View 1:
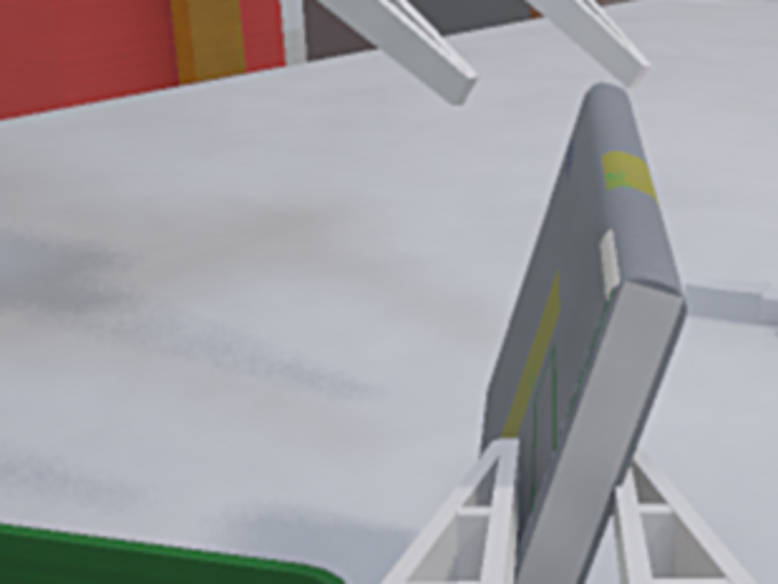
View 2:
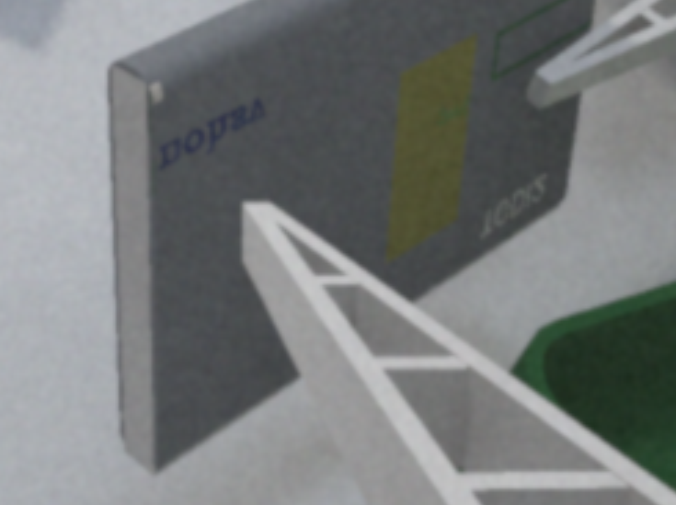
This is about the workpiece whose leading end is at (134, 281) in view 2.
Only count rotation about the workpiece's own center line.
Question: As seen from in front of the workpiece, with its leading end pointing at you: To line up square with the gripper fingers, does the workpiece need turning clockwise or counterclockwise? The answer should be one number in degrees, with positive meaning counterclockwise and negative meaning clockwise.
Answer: -19
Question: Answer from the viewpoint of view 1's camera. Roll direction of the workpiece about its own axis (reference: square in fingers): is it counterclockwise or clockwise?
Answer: Clockwise
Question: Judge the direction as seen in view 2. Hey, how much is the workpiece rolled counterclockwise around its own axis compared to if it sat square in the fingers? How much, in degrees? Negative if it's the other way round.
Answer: 19
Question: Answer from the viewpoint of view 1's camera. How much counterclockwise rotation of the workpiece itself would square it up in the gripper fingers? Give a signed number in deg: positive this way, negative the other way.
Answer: 19
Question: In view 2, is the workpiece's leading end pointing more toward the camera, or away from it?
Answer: Toward
